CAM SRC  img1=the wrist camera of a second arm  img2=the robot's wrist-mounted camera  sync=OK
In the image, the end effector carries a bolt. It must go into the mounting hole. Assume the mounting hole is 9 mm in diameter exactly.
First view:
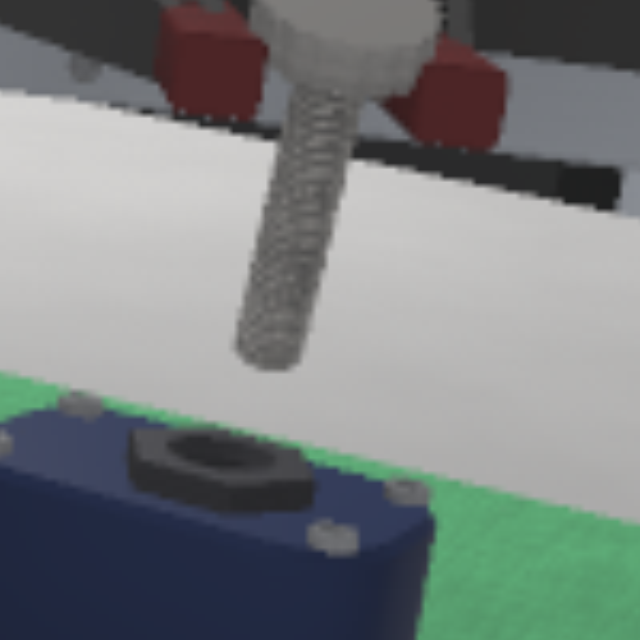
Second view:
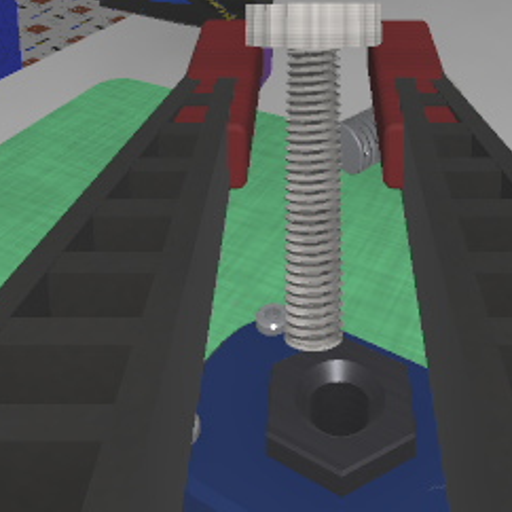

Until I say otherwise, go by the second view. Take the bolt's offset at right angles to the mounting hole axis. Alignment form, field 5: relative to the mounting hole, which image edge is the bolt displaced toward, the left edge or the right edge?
Left edge

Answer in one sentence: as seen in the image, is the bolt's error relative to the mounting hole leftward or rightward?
Its error is leftward.

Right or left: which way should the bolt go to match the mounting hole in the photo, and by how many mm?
Right, 3.6 mm

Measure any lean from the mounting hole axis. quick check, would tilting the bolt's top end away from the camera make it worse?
yes

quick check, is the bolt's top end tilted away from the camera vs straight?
yes

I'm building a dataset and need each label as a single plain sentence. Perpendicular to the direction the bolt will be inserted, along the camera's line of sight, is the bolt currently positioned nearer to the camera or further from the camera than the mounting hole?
It is positioned nearer to the camera.

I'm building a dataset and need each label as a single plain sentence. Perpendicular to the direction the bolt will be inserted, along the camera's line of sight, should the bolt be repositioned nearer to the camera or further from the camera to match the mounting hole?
It should be repositioned further from the camera.
